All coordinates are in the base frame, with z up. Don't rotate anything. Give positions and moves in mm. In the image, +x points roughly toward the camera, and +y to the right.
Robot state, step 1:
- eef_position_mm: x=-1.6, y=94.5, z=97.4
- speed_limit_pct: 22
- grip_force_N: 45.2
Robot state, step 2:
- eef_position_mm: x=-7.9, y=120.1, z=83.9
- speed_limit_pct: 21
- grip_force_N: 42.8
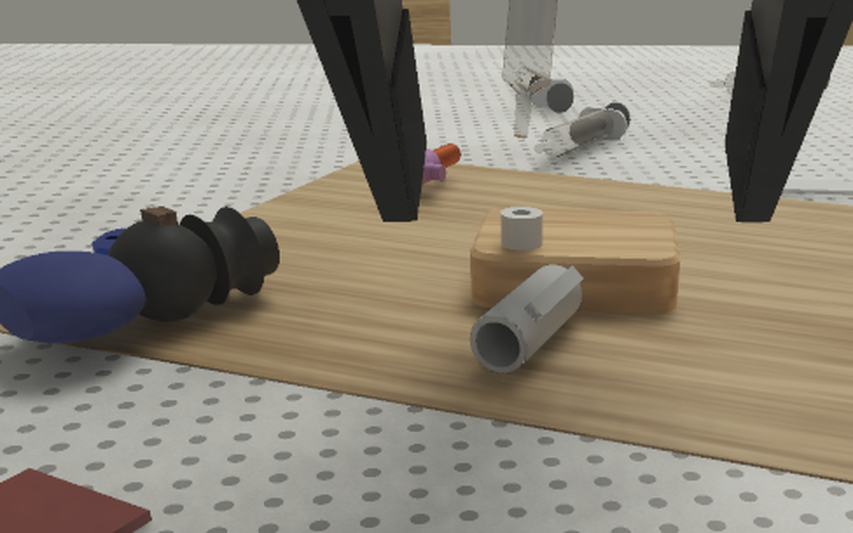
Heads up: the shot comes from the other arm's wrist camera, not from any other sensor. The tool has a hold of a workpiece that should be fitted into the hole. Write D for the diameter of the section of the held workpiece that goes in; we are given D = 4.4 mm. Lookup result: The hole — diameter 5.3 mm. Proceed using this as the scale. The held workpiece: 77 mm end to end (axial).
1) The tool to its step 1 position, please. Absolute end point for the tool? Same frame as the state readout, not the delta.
x=-1.6, y=94.5, z=97.4
